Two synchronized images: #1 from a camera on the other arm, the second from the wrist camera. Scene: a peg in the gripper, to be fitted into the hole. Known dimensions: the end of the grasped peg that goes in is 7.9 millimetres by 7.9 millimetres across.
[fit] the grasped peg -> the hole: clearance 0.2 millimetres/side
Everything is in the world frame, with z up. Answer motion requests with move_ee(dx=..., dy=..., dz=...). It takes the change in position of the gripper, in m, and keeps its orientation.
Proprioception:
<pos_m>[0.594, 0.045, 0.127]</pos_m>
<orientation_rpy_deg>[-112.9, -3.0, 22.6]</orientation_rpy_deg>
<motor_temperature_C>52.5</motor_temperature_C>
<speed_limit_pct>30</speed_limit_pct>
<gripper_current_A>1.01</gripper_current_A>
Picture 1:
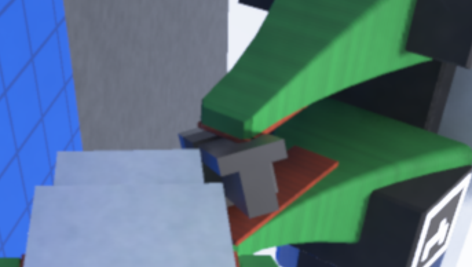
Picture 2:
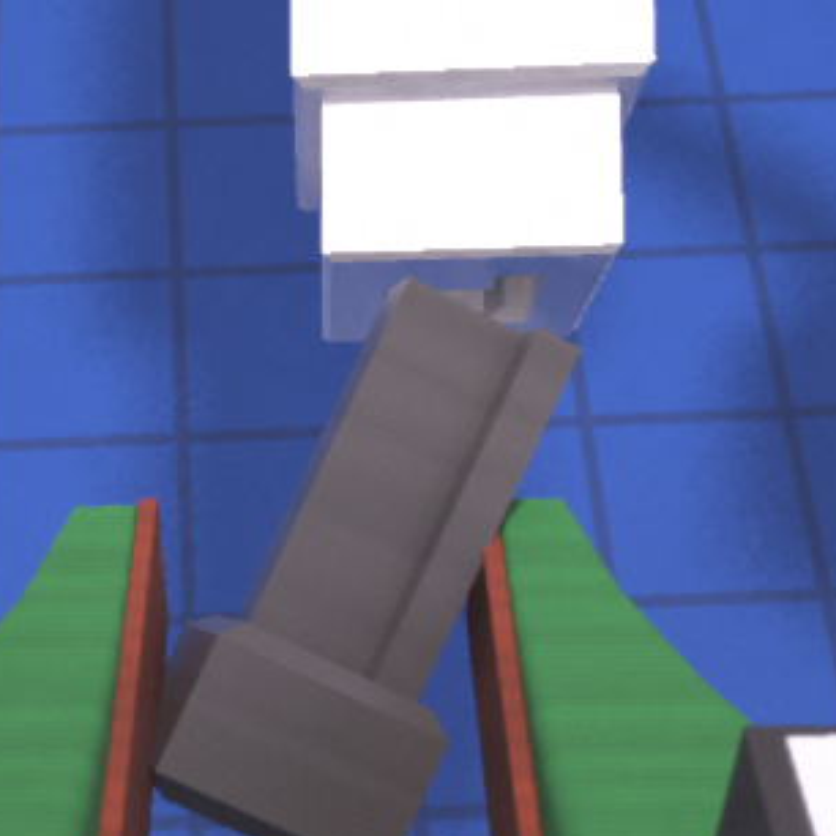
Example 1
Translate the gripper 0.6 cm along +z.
move_ee(dx=0.000, dy=0.000, dz=0.006)
